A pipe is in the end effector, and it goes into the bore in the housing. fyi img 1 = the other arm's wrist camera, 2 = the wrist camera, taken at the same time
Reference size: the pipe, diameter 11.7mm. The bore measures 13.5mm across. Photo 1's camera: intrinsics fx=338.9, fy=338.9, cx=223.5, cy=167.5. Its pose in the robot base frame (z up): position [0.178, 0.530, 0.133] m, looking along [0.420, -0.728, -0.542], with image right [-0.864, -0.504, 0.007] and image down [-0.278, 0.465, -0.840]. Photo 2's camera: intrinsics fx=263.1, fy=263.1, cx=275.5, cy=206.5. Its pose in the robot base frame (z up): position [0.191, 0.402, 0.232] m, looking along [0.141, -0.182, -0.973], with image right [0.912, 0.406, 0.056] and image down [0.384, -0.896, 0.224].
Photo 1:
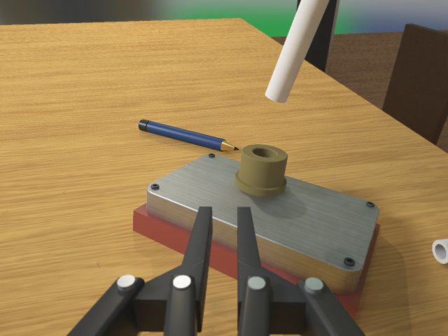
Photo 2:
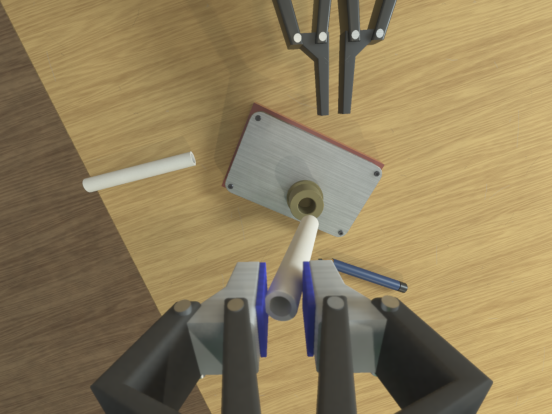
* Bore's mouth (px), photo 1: [264, 152]
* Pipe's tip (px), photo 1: [275, 97]
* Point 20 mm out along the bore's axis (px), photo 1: [270, 118]
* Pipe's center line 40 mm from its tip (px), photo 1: [307, 19]
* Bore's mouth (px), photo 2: [306, 206]
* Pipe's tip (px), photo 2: [309, 223]
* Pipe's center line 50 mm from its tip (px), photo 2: [298, 255]
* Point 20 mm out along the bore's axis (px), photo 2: [309, 216]
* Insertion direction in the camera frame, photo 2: [0.01, -0.37, 0.93]
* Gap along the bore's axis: 31 mm
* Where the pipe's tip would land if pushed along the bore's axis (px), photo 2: [305, 206]
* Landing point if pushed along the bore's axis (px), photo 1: [267, 152]
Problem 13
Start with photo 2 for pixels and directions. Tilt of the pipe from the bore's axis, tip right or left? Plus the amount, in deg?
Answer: Right, 10 degrees
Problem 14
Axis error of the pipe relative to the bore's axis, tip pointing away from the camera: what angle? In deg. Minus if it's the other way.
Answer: 10
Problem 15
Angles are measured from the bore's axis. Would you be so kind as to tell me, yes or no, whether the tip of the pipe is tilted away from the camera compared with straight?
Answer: Yes
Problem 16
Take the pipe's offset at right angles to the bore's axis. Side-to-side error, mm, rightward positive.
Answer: -1 mm
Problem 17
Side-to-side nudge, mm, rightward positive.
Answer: 1 mm
